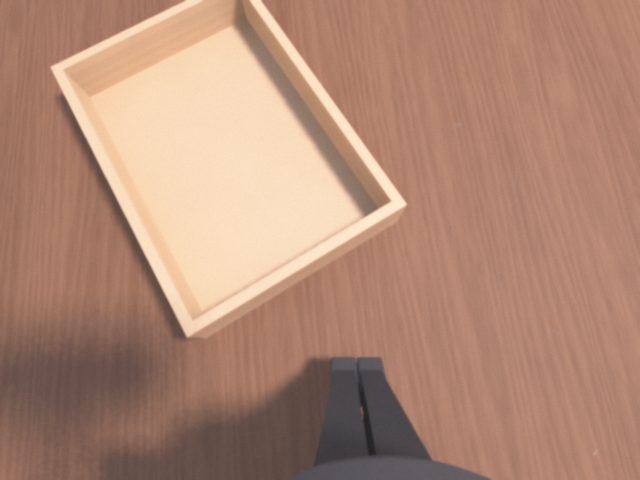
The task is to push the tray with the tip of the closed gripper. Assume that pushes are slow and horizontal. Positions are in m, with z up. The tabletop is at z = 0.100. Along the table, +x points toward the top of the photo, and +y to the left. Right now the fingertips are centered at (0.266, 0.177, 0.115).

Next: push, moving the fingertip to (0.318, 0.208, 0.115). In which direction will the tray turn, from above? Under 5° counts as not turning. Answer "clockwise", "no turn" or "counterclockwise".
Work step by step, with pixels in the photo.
The push goes from (355, 364) to (274, 224).
In the photo, it goes mostly up.
The center of mass is at (227, 150). Projected to the push's height, it's at (222, 140).
The push's line passes through the center of mass.
Pushing up, through the center of mass, slides it with almost no turn.
Answer: no turn

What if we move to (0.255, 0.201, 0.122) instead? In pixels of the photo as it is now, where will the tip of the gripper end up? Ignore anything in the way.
(285, 400)

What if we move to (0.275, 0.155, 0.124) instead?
(422, 338)

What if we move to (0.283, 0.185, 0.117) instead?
(332, 315)

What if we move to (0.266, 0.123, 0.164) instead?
(606, 377)

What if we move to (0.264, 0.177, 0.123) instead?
(357, 372)

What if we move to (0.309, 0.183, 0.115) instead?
(337, 247)
